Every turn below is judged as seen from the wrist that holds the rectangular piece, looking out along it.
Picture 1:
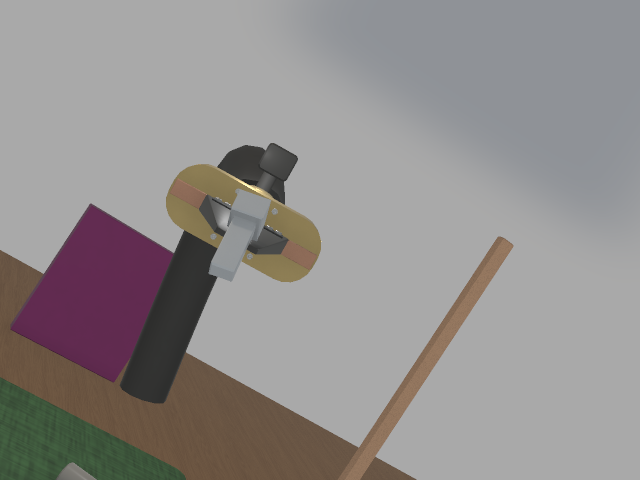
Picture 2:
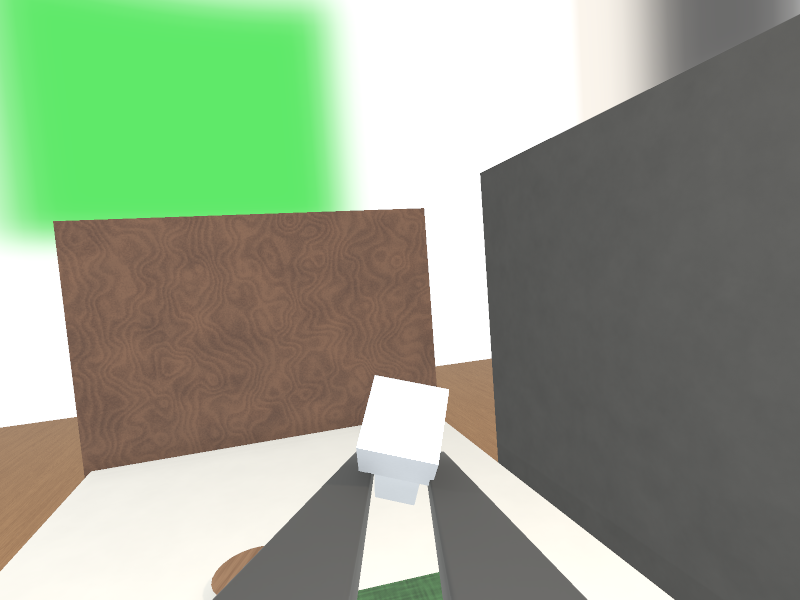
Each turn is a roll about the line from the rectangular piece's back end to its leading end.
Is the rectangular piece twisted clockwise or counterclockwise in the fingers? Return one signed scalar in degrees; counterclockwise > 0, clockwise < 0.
-11
